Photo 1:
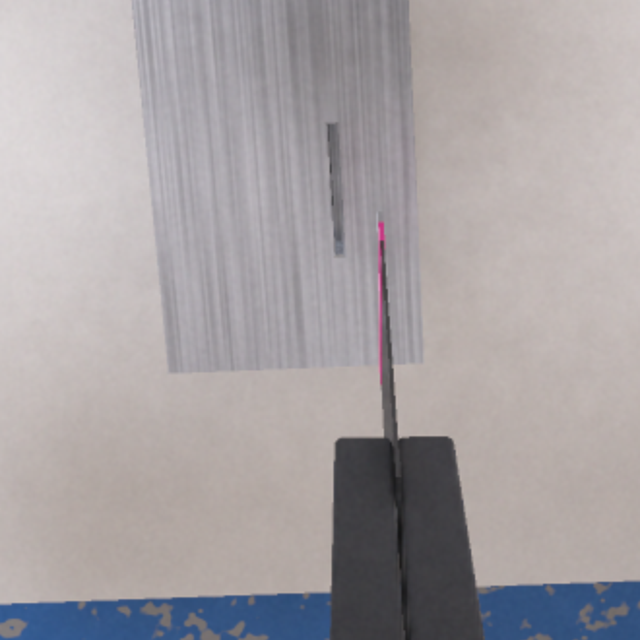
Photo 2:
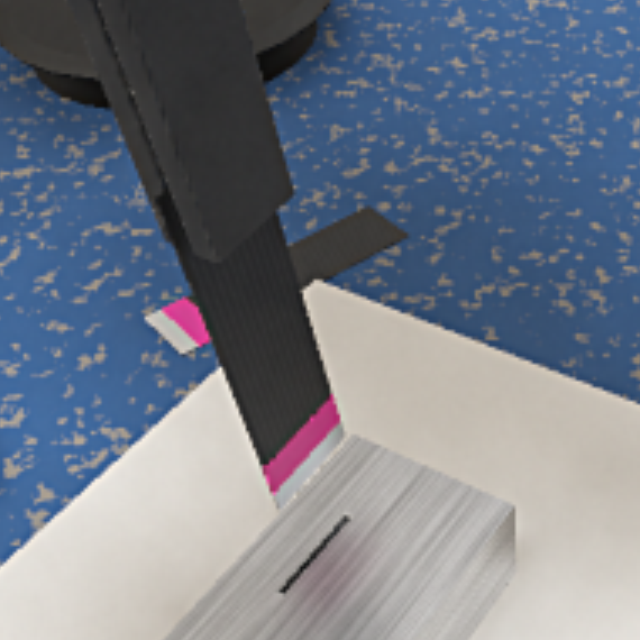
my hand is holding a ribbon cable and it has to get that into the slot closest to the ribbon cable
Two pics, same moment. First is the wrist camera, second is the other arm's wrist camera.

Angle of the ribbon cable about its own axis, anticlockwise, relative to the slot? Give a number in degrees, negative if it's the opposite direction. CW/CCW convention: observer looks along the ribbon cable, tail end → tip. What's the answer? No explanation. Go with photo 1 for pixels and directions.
-3
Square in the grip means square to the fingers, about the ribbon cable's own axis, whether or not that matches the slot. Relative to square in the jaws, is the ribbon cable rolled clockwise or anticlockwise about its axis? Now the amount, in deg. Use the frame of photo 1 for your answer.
0°
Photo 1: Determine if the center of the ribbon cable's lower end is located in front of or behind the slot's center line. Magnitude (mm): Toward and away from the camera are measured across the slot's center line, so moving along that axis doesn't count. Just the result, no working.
behind, 7.0 mm
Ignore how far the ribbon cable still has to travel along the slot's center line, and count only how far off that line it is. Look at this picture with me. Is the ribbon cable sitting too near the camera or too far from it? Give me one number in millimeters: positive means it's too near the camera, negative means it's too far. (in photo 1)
-7.0 mm
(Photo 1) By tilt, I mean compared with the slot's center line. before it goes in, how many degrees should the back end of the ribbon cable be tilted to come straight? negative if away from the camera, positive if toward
-6°
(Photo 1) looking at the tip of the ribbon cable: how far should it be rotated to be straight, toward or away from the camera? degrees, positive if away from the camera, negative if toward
-6°
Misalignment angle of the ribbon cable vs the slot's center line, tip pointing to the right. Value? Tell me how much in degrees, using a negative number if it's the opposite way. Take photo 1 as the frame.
-1
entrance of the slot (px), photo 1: (335, 191)
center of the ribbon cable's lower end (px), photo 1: (380, 279)
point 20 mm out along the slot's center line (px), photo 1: (331, 267)
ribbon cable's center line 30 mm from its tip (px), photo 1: (387, 397)
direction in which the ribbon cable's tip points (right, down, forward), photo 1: [0.00, -0.17, 0.99]
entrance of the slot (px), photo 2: (315, 552)
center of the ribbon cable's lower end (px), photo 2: (312, 472)
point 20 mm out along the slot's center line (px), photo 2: (296, 463)
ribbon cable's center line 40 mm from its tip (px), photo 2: (246, 281)
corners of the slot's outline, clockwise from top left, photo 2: (344, 514), (350, 516), (284, 592), (279, 589)
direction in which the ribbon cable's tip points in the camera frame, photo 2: [0.10, 0.67, 0.74]
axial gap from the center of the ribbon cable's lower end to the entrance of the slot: 8.2 mm
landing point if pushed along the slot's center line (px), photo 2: (319, 506)
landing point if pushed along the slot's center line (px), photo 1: (379, 247)
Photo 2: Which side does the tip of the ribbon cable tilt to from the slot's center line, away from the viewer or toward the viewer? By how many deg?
away, 3°
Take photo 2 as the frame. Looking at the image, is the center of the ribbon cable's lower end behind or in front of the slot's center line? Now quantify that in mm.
behind, 8.5 mm
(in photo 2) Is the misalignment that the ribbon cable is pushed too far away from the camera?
Yes
